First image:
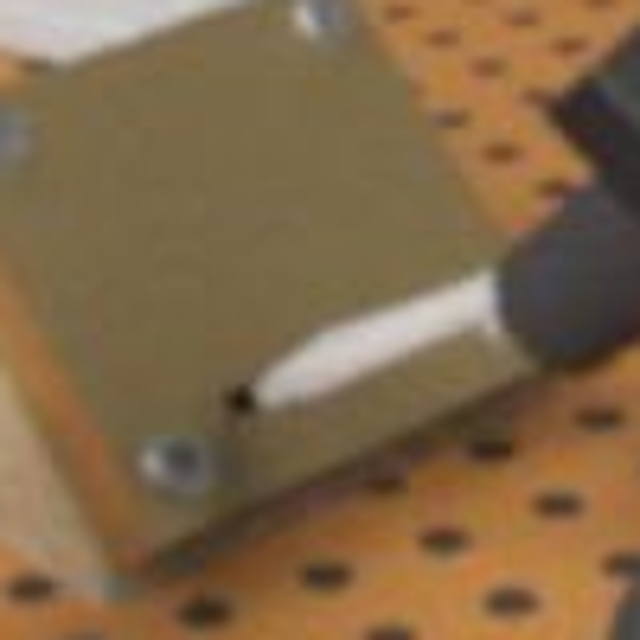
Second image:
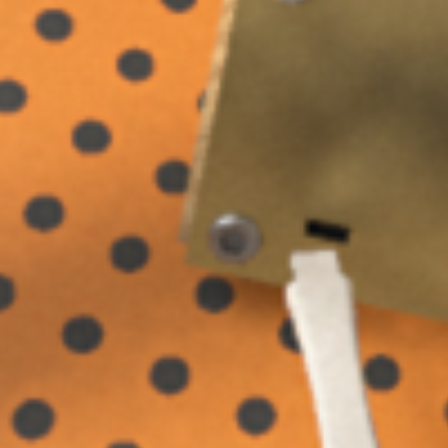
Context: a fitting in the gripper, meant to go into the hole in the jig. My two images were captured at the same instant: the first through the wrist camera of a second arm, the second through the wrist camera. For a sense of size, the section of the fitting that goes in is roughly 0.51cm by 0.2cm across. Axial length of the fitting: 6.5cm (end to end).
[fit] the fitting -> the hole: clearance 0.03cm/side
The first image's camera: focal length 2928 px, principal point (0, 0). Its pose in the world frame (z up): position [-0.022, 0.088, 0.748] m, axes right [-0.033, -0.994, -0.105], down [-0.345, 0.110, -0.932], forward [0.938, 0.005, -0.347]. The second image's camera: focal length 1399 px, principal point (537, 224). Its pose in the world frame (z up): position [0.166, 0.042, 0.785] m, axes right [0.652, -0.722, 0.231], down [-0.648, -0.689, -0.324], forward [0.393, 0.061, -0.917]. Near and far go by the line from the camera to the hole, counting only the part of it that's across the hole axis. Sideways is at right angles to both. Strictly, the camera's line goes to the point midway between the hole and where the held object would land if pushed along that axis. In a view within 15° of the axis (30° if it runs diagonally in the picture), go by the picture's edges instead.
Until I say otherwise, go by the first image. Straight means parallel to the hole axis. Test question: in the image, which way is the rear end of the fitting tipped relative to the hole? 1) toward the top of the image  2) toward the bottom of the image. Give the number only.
2

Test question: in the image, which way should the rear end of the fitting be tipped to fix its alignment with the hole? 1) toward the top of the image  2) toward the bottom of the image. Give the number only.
1

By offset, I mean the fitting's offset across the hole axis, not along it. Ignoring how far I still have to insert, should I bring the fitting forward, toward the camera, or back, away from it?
I should bring it back.

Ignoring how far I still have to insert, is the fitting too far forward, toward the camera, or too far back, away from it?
It's too far forward.

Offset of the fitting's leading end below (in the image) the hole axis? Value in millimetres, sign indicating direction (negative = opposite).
1

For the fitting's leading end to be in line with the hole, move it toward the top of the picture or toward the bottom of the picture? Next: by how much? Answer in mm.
up, 1 mm

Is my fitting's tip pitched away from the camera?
No.

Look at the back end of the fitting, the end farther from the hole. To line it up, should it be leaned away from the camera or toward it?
Toward it

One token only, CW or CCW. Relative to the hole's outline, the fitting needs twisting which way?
CW

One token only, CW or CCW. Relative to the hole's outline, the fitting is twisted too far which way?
CCW
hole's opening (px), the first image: (250, 396)
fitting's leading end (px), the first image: (273, 385)
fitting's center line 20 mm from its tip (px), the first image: (435, 319)
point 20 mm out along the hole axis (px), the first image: (344, 309)
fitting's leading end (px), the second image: (313, 258)
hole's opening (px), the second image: (327, 231)
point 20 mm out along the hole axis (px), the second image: (312, 309)
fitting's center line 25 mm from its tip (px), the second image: (343, 410)
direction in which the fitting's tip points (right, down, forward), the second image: [-0.25, -0.64, 0.73]
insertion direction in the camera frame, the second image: [-0.05, -0.43, 0.90]
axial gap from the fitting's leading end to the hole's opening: 6 mm
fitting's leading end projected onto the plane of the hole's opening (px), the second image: (317, 236)
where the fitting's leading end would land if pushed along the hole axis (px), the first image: (247, 409)

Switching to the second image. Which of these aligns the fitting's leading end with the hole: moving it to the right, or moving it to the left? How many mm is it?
right, 1 mm

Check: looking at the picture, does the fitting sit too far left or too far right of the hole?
Too far left

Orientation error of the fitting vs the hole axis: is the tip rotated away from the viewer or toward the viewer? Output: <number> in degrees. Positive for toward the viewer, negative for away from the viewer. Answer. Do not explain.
12.3
